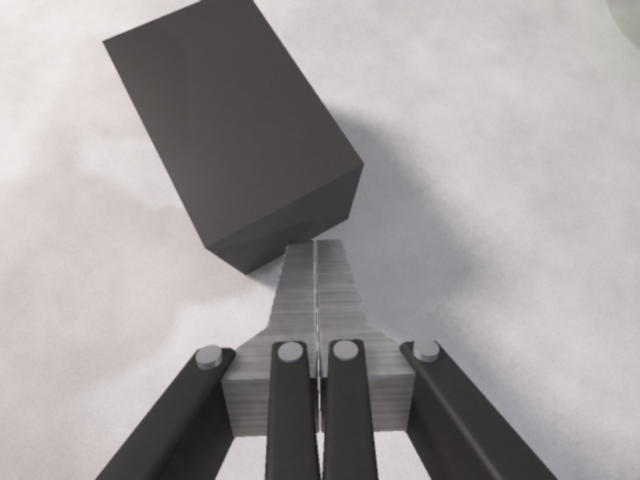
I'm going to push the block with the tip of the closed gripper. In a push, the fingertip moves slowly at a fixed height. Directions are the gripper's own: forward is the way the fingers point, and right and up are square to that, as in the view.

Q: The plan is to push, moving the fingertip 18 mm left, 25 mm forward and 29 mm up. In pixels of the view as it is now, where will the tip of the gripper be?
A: (265, 165)

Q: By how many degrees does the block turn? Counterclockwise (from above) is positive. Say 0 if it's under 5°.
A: 0

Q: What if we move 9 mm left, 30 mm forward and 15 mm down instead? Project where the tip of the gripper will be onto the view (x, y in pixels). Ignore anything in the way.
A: (297, 257)

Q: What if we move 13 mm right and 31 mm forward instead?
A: (344, 225)
